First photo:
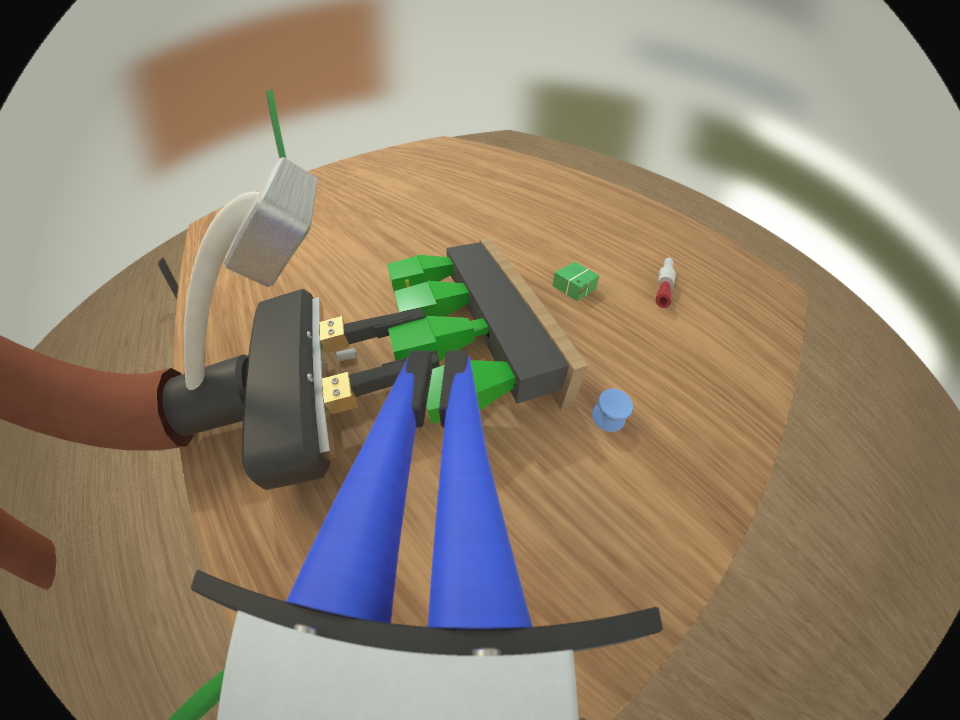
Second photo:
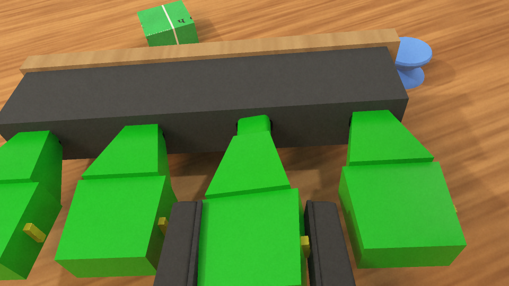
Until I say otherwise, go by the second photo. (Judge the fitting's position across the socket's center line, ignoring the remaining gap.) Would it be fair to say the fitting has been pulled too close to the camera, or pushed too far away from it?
pulled
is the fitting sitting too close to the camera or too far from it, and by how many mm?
too close to the camera, 2.9 mm
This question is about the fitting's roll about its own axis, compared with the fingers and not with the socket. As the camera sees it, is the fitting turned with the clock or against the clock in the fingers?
against
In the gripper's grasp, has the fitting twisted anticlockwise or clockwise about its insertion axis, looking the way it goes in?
Anticlockwise
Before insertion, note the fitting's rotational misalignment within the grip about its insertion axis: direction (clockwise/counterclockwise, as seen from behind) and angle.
Counterclockwise, 13°
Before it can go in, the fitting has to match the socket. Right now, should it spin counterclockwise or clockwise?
clockwise
